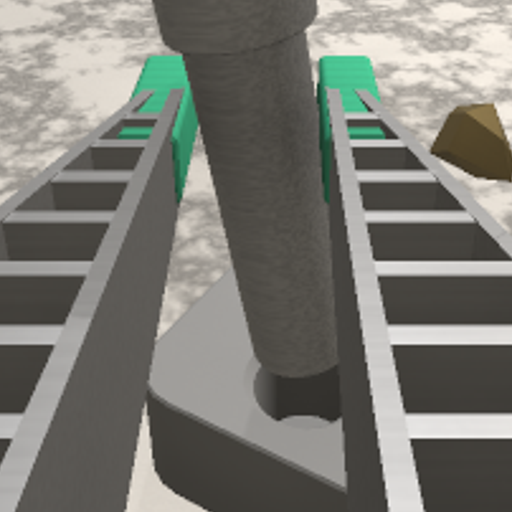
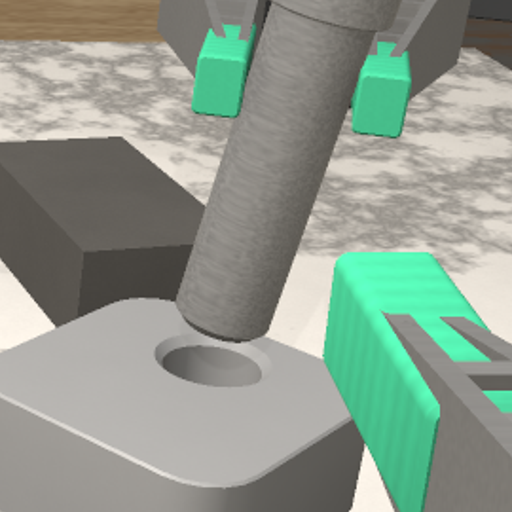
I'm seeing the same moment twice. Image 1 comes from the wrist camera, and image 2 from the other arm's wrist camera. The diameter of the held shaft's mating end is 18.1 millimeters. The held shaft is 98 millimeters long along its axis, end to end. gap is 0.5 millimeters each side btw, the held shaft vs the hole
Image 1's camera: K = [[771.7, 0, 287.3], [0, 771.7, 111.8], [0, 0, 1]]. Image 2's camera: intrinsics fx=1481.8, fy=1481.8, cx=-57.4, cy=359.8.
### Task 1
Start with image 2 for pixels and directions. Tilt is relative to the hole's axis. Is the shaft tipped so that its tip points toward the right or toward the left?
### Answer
Its tip points toward the left.
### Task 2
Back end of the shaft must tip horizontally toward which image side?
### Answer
Left
